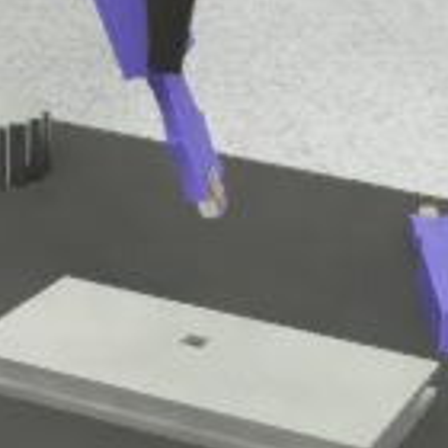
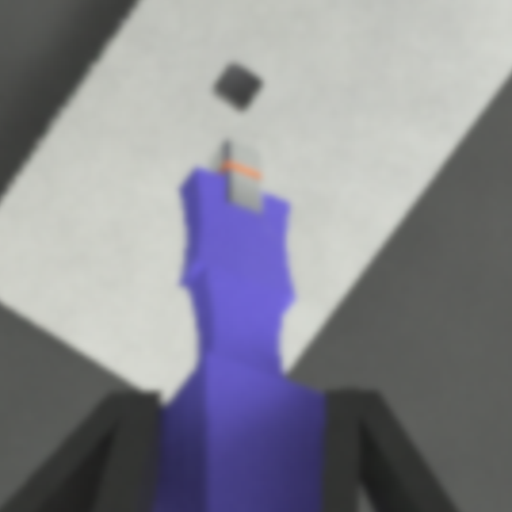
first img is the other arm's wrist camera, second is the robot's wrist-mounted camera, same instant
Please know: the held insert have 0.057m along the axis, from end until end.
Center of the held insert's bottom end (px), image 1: (215, 211)
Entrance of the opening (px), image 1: (195, 340)
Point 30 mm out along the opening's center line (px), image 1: (200, 167)
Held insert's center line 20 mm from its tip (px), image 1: (174, 101)
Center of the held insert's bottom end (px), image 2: (234, 156)
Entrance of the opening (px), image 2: (237, 87)
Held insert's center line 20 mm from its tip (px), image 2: (238, 335)
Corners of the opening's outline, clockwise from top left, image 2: (231, 59), (266, 82), (243, 114), (208, 92)
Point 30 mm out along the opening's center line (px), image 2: (207, 214)
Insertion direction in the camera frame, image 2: [0.01, -0.24, 0.97]
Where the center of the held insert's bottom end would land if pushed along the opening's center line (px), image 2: (254, 63)
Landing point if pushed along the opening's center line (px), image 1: (210, 344)
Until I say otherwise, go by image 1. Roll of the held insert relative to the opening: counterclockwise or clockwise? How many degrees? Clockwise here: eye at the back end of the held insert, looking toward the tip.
Counterclockwise, 4 deg
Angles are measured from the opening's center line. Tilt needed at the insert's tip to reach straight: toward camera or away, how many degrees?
Toward, 9°
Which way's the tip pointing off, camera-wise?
Away from the camera.
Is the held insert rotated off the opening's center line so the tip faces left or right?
Right
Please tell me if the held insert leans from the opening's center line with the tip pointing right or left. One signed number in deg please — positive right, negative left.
20
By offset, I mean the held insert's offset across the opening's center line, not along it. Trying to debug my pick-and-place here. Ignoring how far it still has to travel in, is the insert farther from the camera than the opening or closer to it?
Closer
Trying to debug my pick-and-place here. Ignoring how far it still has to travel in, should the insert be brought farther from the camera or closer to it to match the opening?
Farther
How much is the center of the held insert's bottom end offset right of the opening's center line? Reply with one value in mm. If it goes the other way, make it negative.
2.6
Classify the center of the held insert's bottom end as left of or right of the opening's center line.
Right
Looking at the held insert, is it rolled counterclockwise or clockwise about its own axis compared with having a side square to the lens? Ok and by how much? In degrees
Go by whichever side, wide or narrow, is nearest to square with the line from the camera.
Hard to tell from this view: probably between 53 deg clockwise and 12 deg counterclockwise. I'd look again from closer, or from another side.
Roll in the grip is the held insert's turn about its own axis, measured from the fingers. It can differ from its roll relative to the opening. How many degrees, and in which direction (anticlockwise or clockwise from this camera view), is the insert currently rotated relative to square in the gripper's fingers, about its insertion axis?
32°, clockwise
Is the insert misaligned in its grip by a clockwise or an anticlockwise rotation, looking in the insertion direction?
Clockwise
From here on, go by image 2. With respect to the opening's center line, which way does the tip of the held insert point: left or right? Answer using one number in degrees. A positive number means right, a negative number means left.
-10
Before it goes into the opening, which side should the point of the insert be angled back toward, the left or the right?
It should be angled back toward the right.
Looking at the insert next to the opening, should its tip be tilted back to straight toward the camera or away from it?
Its tip should be tilted back away from the camera.
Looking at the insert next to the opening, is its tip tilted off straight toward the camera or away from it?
Its tip is tilted off toward the camera.
